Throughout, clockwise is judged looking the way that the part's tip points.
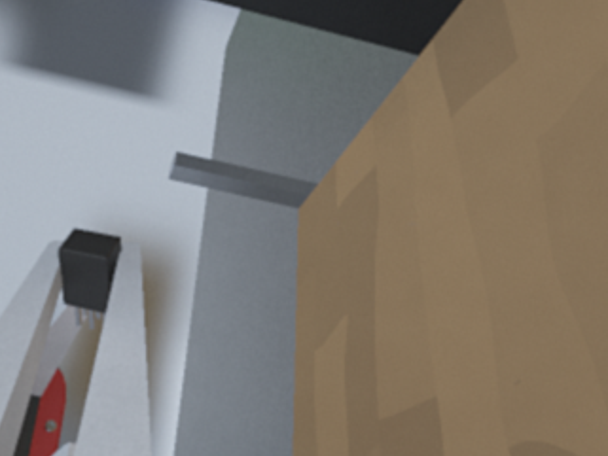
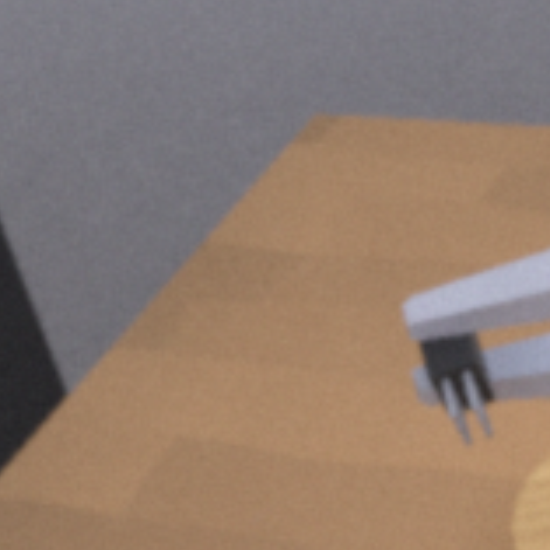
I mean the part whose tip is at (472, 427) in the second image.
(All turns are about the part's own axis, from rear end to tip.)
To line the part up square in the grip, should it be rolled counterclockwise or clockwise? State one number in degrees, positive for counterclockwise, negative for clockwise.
14

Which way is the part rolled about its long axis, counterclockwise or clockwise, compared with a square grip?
clockwise
